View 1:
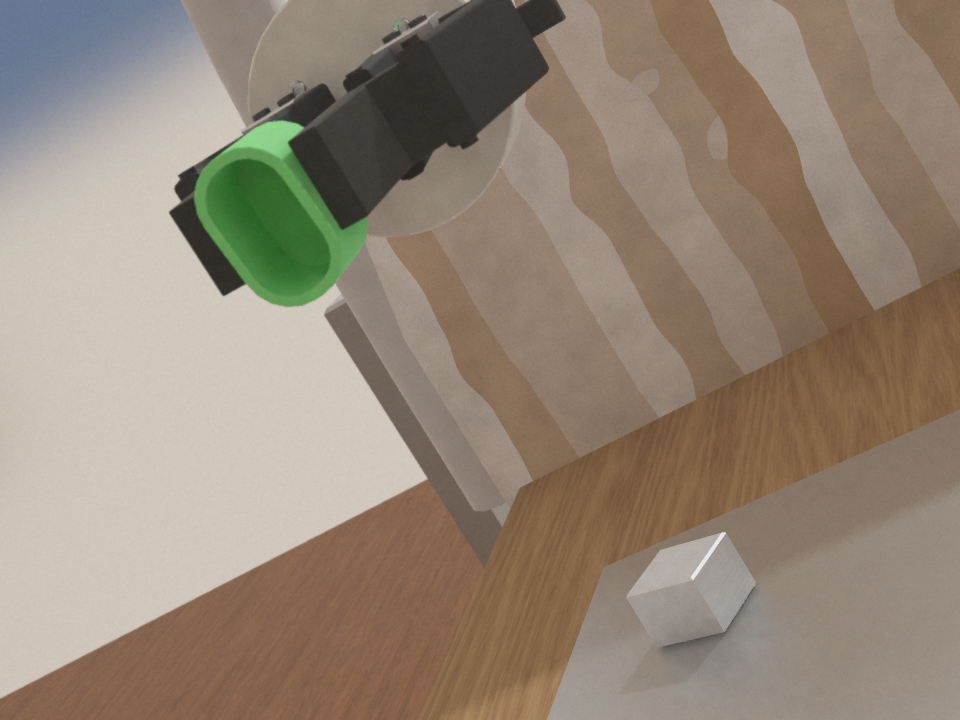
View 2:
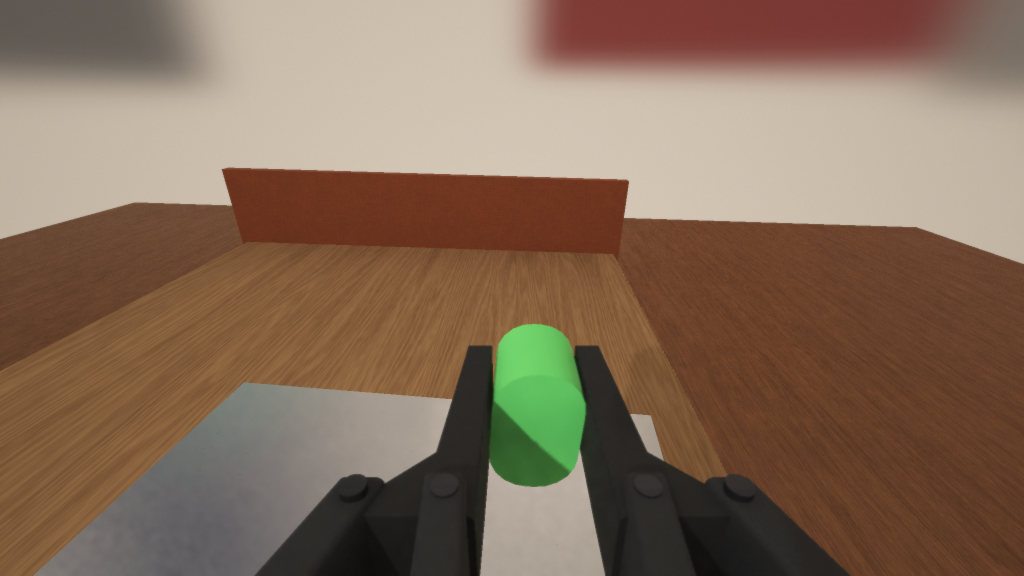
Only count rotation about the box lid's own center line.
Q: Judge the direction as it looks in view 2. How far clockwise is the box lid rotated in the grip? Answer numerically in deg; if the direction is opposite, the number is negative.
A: 4
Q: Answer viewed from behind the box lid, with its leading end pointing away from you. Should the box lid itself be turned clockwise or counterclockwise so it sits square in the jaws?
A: Counterclockwise
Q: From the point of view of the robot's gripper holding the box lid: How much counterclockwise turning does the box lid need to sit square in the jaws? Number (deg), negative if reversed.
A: 4
